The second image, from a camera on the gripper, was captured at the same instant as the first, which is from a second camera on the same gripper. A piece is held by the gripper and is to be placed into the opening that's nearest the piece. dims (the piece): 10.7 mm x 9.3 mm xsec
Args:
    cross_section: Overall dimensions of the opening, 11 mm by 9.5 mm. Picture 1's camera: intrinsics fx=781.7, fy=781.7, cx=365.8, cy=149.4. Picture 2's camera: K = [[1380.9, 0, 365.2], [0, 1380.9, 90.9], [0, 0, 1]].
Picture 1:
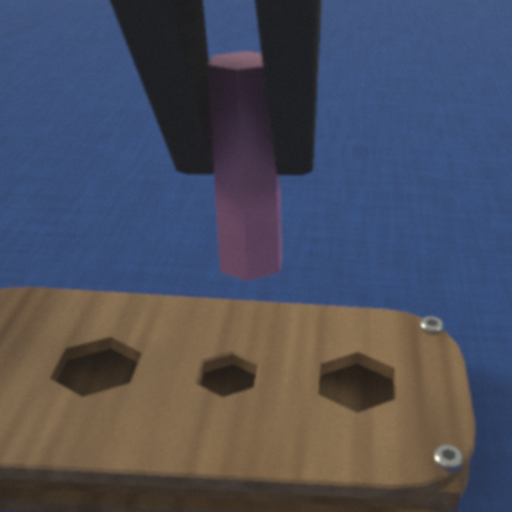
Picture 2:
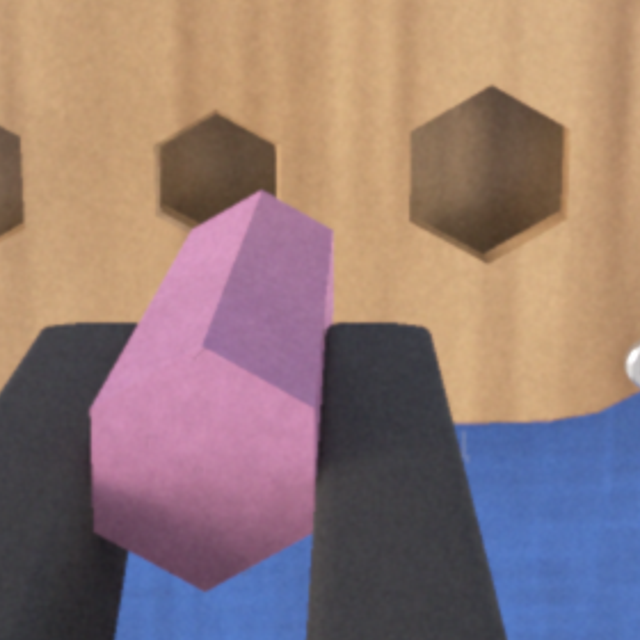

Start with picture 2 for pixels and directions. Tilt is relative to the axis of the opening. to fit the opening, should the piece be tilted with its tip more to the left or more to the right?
left
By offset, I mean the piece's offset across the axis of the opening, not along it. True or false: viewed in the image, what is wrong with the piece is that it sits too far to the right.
True
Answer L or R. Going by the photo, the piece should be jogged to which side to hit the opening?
L
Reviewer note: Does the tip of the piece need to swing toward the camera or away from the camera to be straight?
The tip needs to swing 4° toward the camera.
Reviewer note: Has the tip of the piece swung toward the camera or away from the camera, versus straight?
The tip has swung 4° away from the camera.
